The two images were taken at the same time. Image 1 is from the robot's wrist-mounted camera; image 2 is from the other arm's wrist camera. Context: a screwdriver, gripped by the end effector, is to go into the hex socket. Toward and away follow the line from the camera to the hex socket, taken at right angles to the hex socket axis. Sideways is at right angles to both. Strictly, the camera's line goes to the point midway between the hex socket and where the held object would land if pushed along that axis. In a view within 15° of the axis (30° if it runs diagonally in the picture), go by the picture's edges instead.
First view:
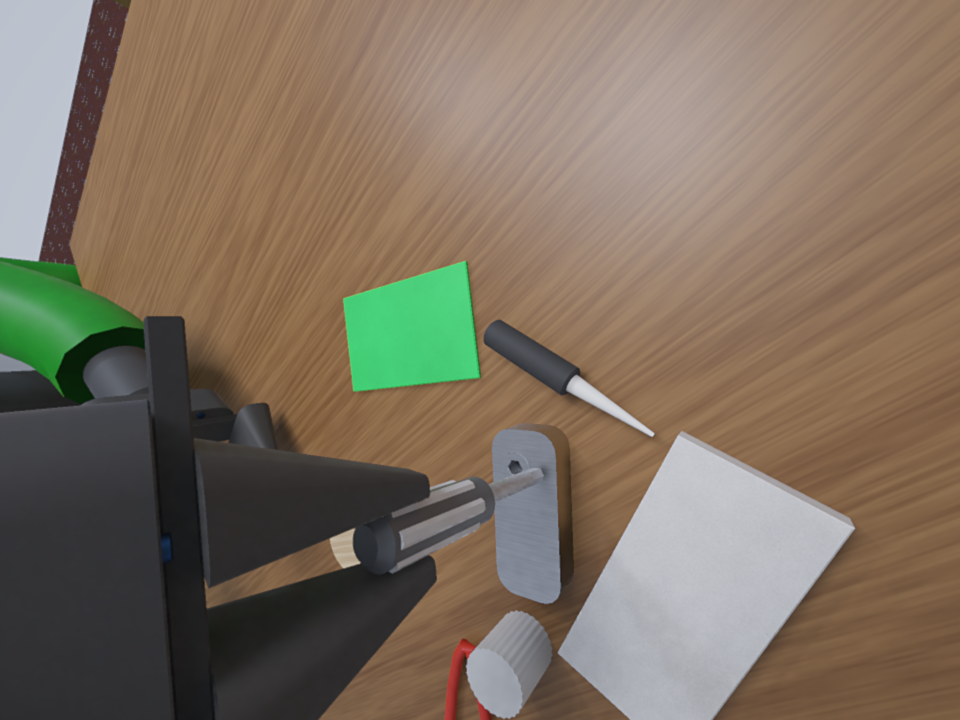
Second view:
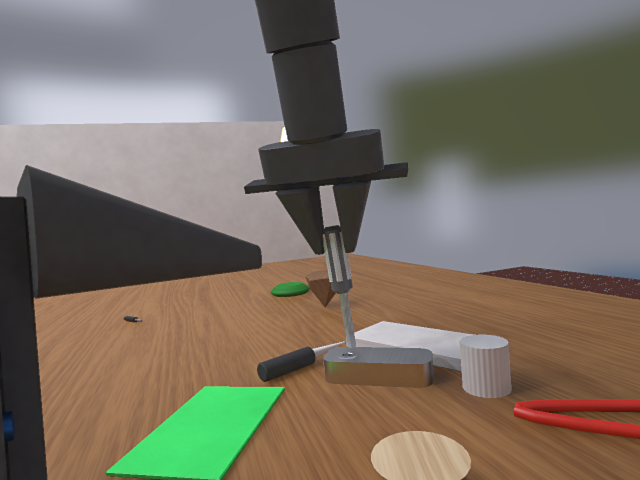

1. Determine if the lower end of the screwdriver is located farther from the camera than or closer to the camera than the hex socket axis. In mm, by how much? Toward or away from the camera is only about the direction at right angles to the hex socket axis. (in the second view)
Farther, 11.4 mm

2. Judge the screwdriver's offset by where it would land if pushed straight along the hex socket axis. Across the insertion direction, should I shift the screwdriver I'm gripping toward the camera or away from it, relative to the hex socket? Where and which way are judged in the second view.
I should shift it toward the camera.

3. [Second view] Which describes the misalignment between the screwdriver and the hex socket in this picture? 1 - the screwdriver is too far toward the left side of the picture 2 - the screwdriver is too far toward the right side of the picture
2

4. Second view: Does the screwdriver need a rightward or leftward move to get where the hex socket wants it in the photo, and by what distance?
Leftward, 4.2 mm

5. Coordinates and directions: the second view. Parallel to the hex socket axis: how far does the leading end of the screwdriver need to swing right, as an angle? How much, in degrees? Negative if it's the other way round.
-5
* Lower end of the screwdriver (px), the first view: (537, 474)
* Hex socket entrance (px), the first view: (514, 468)
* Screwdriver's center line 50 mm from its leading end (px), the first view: (467, 503)
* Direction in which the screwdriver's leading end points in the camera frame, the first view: [0.58, 0.03, 0.81]
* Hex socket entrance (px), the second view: (347, 354)
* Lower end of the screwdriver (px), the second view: (352, 346)
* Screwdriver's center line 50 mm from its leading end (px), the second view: (341, 282)
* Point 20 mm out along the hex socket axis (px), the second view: (345, 327)
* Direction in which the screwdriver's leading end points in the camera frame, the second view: [0.17, 0.98, 0.06]
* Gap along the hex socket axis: 1.7 mm
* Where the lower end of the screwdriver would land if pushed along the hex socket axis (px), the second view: (352, 348)
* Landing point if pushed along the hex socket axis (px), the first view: (539, 473)
